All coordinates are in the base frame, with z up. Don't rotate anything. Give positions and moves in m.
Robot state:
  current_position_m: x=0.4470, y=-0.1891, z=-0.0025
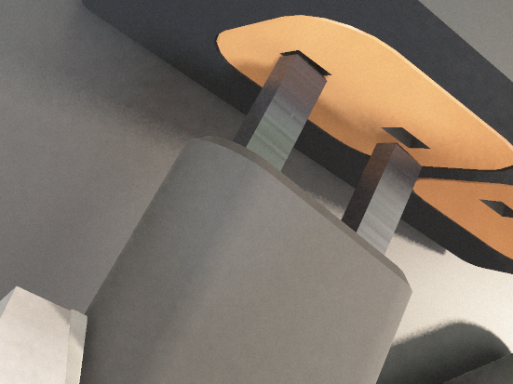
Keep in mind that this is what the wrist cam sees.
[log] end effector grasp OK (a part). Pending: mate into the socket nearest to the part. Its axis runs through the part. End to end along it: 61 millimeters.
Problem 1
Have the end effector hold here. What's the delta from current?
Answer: x=0.0000, y=0.0000, z=0.0000
